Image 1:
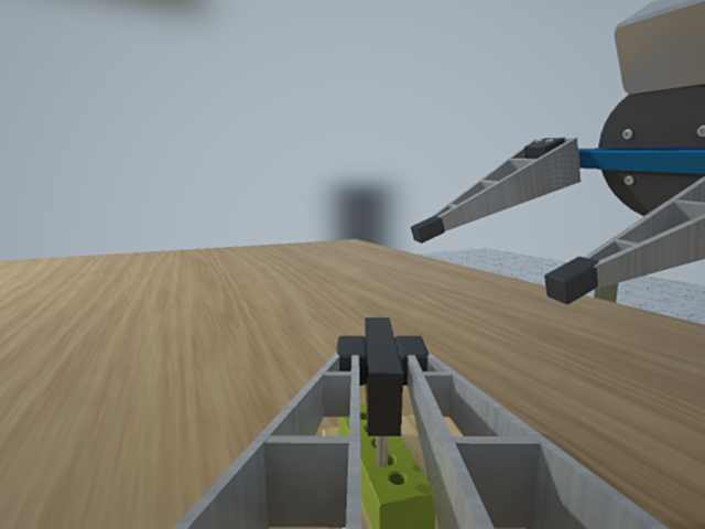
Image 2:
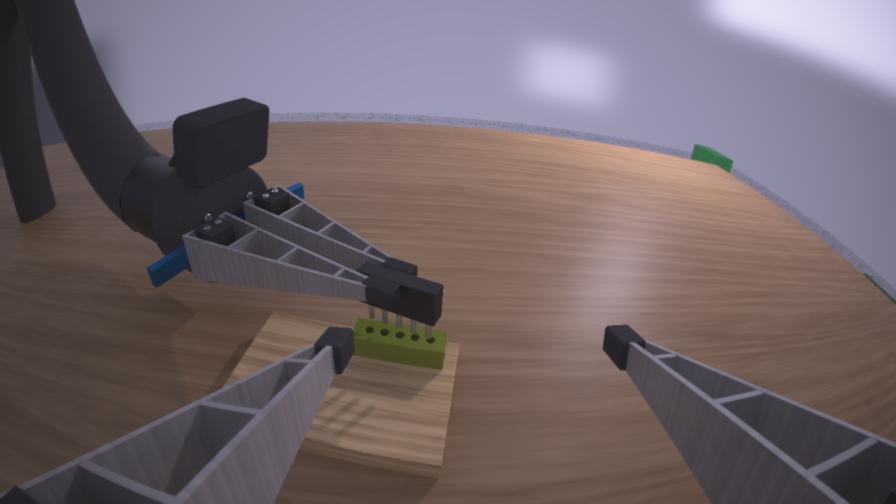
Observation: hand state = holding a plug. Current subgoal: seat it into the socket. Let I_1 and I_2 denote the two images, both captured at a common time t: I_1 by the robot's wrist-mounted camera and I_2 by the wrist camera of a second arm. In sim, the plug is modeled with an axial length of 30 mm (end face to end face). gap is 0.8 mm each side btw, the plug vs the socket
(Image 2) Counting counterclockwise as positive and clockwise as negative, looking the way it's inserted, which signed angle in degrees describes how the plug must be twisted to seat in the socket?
15.7°
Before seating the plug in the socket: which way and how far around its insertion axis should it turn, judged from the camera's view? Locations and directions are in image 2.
counterclockwise 15.7°
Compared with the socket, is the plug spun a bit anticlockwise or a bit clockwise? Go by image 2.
clockwise
